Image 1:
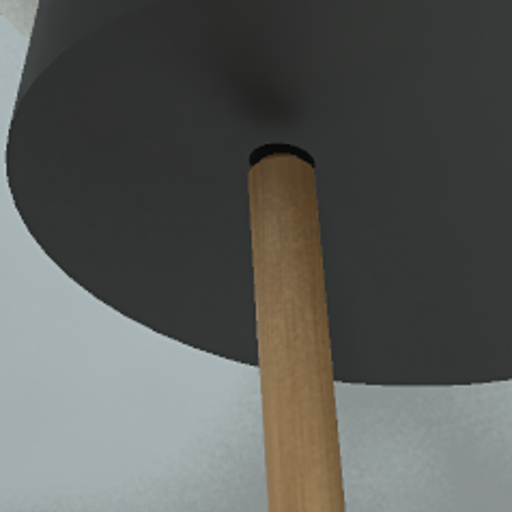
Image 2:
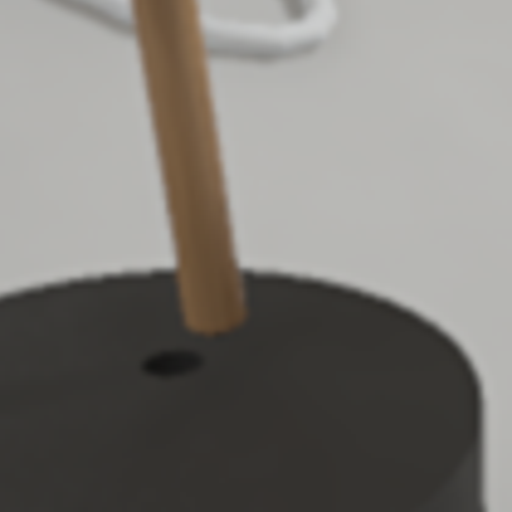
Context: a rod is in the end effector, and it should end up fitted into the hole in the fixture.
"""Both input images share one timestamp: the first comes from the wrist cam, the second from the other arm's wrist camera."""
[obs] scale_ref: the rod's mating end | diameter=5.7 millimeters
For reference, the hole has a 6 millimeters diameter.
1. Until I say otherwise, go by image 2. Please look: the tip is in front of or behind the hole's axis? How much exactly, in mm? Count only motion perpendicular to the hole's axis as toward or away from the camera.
0.3 mm behind
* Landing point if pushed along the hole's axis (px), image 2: (220, 356)
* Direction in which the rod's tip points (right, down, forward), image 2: [0.15, 0.75, 0.64]
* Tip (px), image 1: (280, 165)
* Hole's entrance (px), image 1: (281, 162)
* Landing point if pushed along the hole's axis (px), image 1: (283, 132)
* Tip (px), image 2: (216, 324)

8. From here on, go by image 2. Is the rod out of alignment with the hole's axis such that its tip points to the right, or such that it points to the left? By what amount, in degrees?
2° right

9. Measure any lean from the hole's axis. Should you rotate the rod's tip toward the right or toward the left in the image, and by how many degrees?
Toward the left, 2°
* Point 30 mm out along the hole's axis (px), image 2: (133, 56)
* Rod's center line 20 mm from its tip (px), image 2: (185, 133)
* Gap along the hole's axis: 3.3 mm
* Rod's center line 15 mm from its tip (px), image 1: (293, 332)
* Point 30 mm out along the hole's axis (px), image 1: (254, 500)
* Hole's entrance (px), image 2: (172, 363)

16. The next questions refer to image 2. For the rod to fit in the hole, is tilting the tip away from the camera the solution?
No

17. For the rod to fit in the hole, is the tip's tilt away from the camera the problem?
Yes
